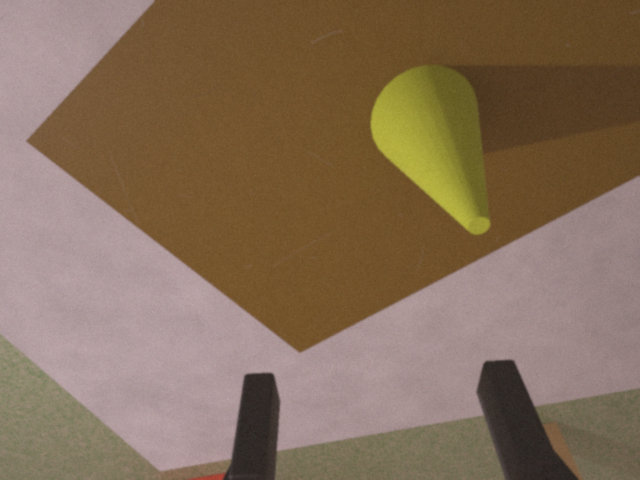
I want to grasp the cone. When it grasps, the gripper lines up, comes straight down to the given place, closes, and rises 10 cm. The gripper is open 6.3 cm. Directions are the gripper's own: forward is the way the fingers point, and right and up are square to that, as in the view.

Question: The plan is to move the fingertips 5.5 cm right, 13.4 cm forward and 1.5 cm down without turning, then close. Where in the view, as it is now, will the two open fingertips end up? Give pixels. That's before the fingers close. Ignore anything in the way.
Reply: (391, 195) and (501, 187)

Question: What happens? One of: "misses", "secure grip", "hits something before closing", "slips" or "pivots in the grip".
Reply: secure grip

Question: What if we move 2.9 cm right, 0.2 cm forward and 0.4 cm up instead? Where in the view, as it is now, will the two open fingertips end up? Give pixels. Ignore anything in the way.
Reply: (369, 371) and (576, 360)

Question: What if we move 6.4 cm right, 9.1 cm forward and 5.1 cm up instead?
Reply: (431, 109) and (589, 97)

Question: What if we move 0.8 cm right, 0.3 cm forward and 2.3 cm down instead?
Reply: (310, 415) and (490, 407)

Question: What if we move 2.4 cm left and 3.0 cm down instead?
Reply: (222, 440) and (398, 431)

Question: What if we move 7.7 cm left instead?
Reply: (40, 399) and (234, 389)

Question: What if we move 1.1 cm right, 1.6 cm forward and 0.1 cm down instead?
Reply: (313, 348) and (498, 338)

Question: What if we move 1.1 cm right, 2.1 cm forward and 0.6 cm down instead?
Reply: (312, 345) and (489, 335)
